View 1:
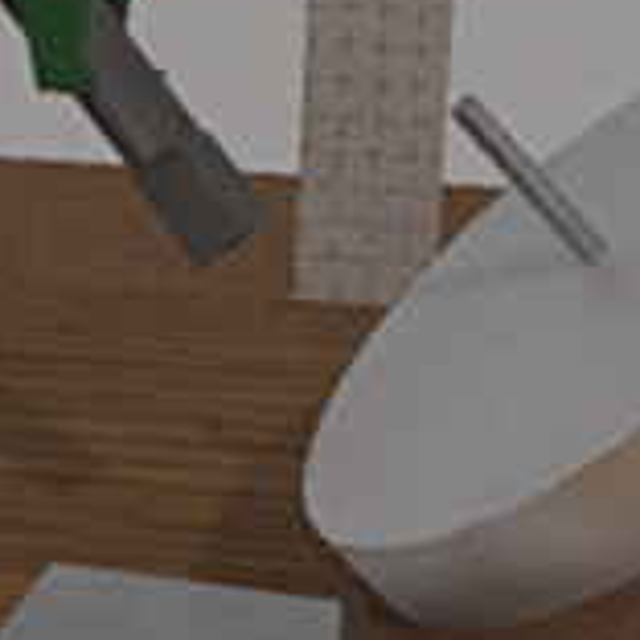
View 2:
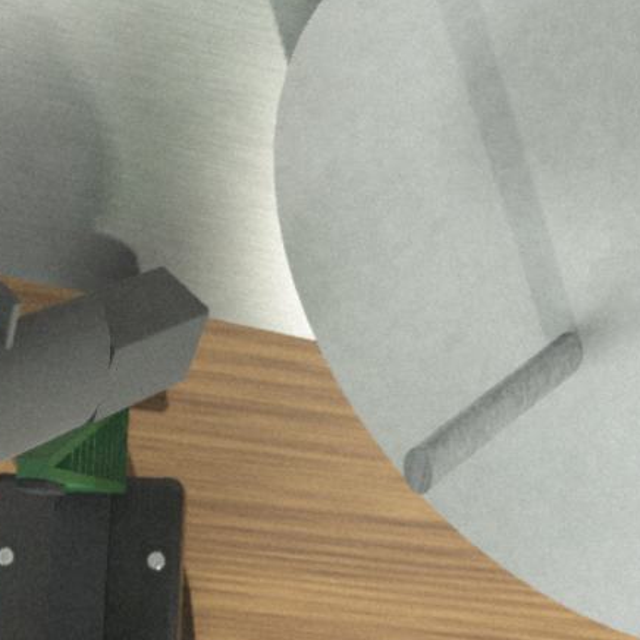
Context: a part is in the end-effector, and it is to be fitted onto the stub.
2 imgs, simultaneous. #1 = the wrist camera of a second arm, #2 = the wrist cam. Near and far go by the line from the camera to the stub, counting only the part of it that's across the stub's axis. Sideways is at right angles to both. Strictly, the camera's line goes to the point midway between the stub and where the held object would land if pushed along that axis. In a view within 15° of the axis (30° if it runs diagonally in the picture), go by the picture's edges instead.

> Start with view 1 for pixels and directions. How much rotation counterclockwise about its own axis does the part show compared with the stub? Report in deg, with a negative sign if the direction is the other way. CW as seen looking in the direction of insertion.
-7
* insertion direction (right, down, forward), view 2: [0.74, -0.44, 0.50]
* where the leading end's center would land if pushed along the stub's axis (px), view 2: (212, 301)
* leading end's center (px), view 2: (174, 323)
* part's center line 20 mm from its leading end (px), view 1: (166, 148)
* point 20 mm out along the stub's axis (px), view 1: (381, 15)
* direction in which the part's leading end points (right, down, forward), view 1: [0.61, 0.79, -0.06]
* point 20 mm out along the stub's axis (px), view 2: (312, 553)
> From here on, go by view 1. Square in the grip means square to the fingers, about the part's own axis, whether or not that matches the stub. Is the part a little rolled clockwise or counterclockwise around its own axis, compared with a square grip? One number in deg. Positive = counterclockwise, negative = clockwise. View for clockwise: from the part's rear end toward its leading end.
-4
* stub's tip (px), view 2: (417, 471)
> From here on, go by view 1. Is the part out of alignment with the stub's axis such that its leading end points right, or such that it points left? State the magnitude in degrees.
left, 5°
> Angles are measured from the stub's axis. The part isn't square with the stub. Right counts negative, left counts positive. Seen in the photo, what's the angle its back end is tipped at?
-5°
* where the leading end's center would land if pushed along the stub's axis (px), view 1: (269, 273)
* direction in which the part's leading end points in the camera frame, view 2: [0.67, -0.29, 0.68]
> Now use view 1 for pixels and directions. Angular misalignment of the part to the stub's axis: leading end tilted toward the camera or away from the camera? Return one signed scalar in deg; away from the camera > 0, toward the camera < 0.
-13
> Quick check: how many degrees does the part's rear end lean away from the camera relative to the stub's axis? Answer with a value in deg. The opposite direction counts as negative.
13
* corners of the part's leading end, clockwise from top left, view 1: (198, 269), (249, 228), (275, 214), (227, 253)
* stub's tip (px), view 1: (461, 104)
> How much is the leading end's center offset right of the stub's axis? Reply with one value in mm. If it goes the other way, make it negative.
-42.9
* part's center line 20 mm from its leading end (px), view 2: (70, 366)
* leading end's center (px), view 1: (238, 241)
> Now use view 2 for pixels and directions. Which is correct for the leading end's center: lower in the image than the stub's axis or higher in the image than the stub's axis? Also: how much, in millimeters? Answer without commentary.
higher, 37.2 mm
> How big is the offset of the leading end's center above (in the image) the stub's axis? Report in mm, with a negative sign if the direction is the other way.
37.2
